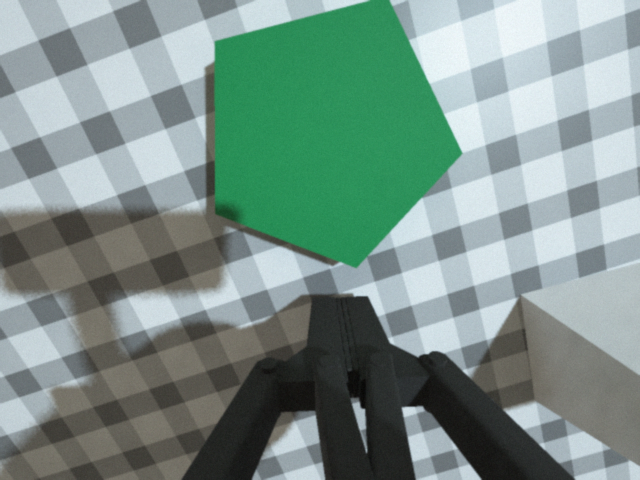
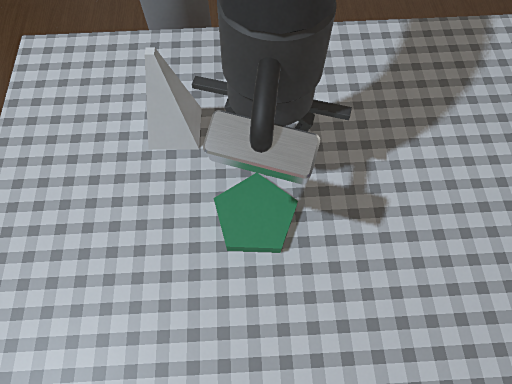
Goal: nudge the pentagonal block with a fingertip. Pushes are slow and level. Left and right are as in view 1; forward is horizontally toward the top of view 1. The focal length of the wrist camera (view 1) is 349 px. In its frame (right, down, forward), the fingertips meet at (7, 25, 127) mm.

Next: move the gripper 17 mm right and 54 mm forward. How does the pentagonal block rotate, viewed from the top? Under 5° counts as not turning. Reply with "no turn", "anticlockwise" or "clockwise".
anticlockwise

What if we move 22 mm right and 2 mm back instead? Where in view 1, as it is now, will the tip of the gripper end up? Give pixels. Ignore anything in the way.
(400, 312)
